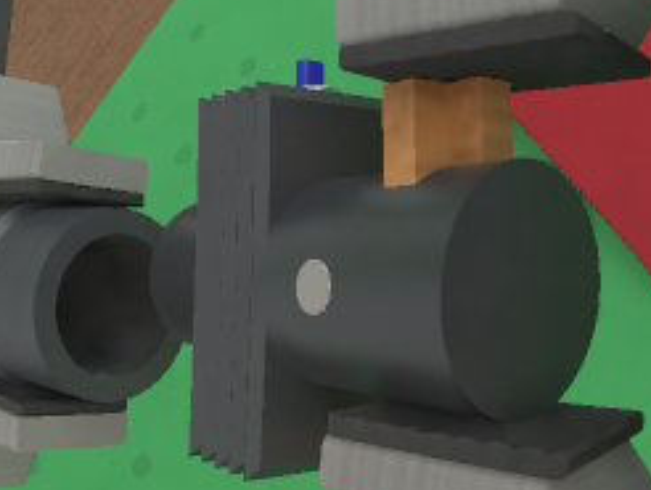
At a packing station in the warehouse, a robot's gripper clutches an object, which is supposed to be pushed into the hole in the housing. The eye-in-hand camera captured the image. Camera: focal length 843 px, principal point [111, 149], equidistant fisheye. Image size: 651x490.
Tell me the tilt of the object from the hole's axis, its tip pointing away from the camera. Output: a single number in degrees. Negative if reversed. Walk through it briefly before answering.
If it were straight, the object would be seen about 43° from end-on
It's seen about 30° from end-on
Its back end leans 43 - 30 = 13° toward the camera, so its tip points away from the camera
Answer: 13
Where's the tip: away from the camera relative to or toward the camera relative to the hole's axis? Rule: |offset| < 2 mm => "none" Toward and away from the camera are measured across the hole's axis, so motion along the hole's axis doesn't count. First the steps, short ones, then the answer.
Tip at [212, 274], hole at [117, 306]
Gap along the axis ≈ 11.8 mm
Pushed straight in, it lands at [157, 270]
Its miss has a component of 34.8 px away from the camera
Scale that way ≈ 5.46 px/mm
Offset = 34.8 / 5.46 = 6.4 mm
Answer: away
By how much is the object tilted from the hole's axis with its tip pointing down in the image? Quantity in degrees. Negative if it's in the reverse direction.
0
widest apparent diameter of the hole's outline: 146 px
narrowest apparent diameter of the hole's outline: 116 px
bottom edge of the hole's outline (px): [108, 378]
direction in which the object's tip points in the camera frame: [-0.40, 0.10, 0.91]
